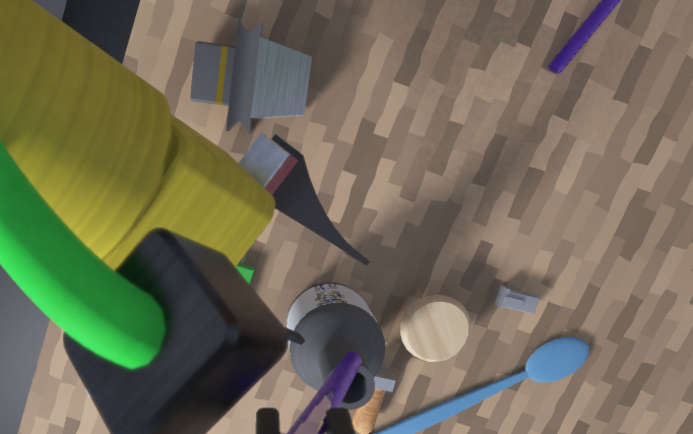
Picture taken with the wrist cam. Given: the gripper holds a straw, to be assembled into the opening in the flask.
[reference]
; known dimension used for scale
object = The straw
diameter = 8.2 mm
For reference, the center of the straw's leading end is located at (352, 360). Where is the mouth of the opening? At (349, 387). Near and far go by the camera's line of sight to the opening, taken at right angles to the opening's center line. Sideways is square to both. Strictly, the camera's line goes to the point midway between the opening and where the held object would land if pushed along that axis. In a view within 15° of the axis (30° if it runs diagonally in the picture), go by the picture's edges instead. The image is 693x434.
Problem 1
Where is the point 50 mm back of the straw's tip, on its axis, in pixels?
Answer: (338, 382)
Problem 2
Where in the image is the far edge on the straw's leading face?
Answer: (355, 369)
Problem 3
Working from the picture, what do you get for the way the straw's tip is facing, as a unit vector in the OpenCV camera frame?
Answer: [0.26, 0.01, 0.97]
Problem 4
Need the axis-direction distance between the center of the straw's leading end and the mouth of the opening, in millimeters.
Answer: 4.0 mm
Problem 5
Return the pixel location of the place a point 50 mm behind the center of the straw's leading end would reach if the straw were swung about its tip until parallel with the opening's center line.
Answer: (373, 414)
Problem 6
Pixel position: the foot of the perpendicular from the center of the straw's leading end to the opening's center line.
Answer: (351, 390)
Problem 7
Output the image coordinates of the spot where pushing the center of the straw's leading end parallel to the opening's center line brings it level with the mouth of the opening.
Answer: (351, 357)
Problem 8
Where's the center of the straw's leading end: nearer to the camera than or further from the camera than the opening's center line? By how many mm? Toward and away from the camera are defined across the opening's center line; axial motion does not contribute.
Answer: nearer, 14.0 mm
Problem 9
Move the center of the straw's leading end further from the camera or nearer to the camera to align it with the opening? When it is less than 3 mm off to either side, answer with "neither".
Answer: further
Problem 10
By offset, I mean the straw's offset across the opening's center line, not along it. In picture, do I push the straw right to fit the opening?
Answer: No
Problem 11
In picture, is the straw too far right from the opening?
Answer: Yes
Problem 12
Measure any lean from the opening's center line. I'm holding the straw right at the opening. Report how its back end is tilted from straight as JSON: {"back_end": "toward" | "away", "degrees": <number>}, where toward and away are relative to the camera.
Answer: {"back_end": "toward", "degrees": 18}
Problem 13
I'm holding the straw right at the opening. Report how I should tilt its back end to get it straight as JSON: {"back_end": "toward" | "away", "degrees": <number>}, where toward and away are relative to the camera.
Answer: {"back_end": "away", "degrees": 18}
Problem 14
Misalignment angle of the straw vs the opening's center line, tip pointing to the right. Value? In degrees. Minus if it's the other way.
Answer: 9
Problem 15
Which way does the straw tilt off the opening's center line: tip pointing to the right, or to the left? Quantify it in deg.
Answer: right, 9 deg
